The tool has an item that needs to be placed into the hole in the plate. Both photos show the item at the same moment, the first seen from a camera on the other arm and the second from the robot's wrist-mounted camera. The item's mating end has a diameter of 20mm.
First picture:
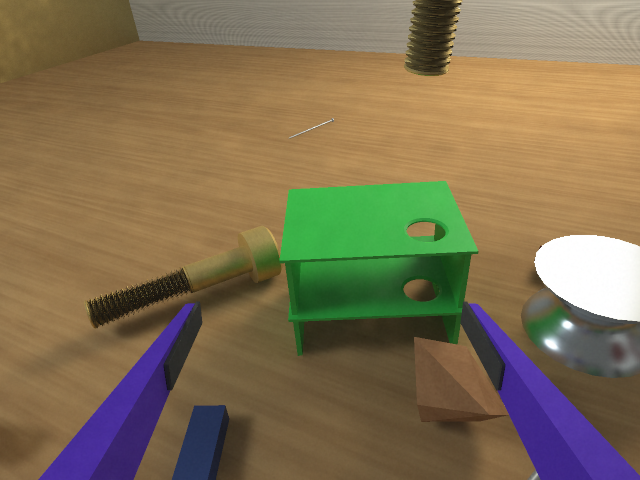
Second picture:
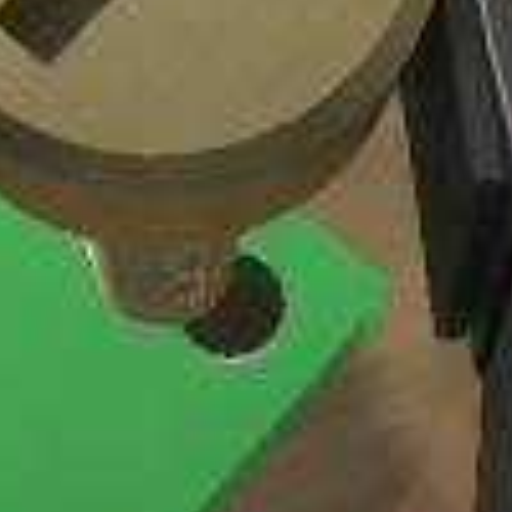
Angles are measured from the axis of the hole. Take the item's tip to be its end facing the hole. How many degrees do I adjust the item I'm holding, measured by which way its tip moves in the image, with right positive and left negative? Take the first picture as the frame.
6.1°
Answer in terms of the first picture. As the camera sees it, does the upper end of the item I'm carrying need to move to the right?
No
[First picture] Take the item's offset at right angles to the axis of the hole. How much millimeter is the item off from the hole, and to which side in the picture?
5.6 mm to the left
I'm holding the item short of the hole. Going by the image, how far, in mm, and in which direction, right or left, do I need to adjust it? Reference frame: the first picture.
5.6 mm, right
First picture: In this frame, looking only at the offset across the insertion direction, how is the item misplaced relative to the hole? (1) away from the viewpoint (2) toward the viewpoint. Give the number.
1
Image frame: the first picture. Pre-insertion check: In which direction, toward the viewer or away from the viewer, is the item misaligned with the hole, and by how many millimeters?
Away from the viewer, 1.5 mm
